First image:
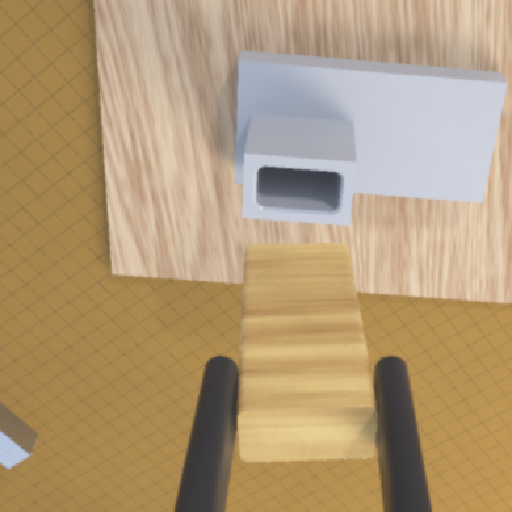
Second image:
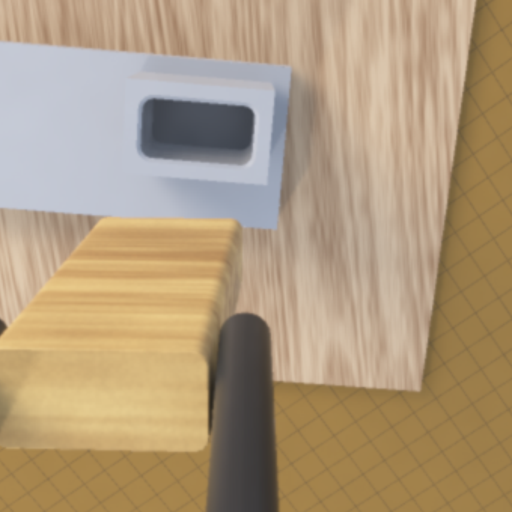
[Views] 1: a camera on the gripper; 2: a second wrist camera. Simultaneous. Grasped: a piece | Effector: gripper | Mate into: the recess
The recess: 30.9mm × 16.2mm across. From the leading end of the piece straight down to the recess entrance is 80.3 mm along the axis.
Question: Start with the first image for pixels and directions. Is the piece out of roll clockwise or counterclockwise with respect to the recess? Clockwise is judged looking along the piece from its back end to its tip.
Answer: counterclockwise

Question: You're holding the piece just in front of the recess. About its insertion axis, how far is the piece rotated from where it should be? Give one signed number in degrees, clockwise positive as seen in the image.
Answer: -4.6°

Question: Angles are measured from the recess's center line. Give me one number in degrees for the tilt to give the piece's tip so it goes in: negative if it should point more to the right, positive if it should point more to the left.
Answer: -3.1°

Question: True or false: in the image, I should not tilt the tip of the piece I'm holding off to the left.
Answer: True

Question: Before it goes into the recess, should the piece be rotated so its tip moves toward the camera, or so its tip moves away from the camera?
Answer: It should be rotated so its tip moves toward the camera.

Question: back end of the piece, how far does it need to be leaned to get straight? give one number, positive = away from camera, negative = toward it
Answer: +2.4°

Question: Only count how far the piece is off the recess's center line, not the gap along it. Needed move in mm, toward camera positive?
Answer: -15 mm
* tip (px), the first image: [297, 266]
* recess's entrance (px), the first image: [298, 190]
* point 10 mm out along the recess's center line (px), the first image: [297, 202]
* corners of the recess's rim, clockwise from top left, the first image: [256, 166], [342, 173], [338, 213], [255, 207]
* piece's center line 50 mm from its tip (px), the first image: [303, 369]
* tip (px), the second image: [170, 252]
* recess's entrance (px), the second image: [197, 132]
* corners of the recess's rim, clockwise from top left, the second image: [142, 97], [256, 107], [251, 166], [139, 157]
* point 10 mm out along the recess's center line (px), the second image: [195, 136]
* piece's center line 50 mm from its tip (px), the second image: [128, 338]
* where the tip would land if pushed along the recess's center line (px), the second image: [191, 187]
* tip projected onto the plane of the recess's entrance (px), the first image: [303, 151]

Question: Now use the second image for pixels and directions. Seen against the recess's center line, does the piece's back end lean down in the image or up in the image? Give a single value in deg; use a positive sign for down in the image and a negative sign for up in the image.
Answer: 2.2

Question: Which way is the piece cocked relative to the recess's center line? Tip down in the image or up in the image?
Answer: up
